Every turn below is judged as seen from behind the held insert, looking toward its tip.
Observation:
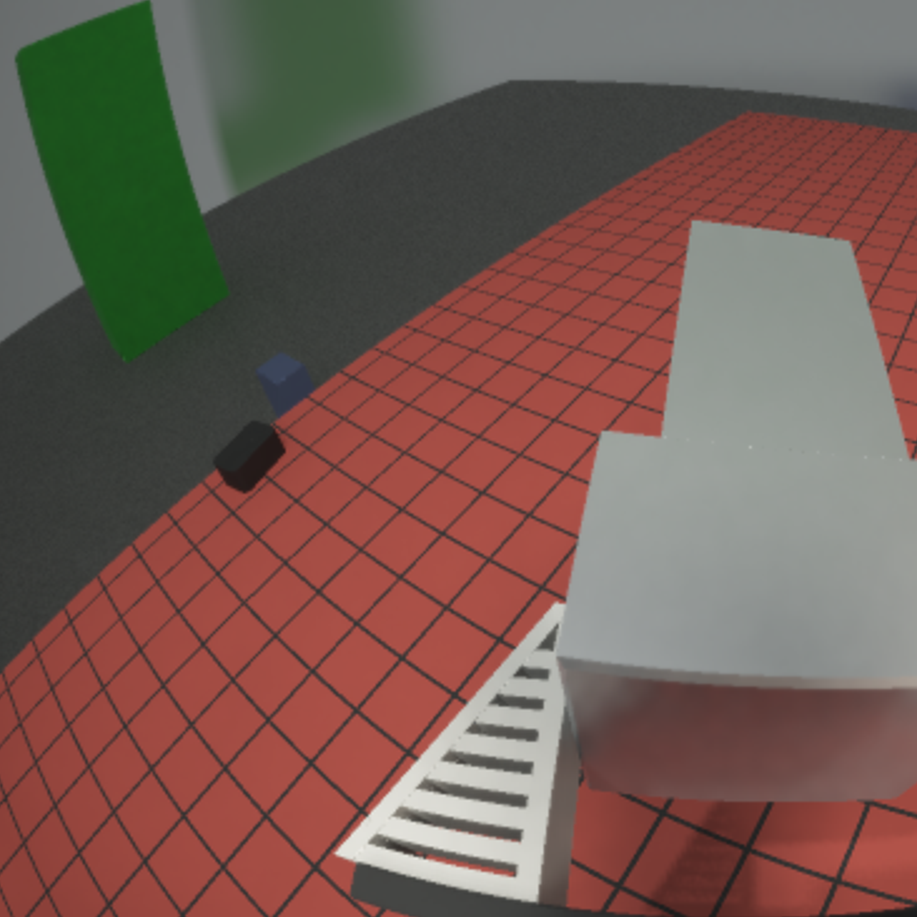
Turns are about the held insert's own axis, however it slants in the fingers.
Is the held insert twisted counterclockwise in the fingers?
no
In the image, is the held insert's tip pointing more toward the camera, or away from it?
away
